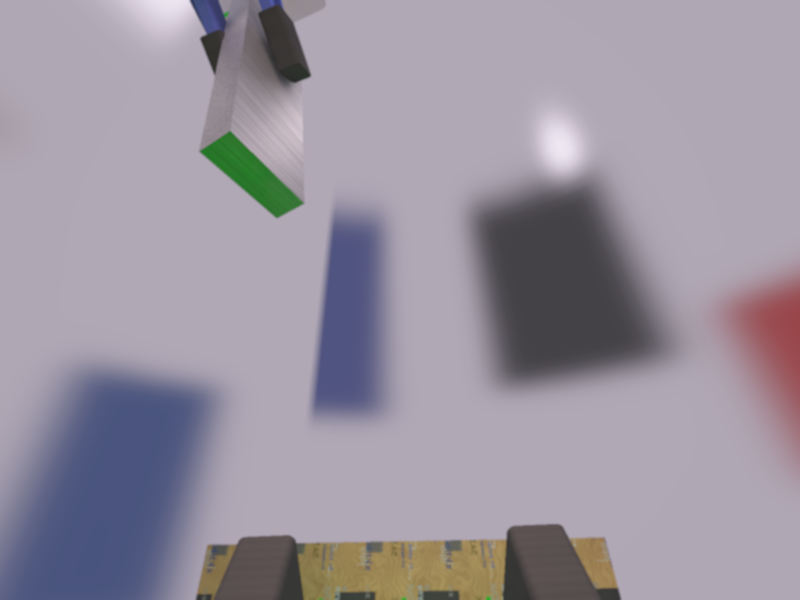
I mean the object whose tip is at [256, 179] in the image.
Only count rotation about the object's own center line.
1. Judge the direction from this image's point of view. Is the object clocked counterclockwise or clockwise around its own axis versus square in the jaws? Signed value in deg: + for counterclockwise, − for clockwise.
11.5

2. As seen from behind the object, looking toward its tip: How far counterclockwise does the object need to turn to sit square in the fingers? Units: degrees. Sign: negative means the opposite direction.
11.5
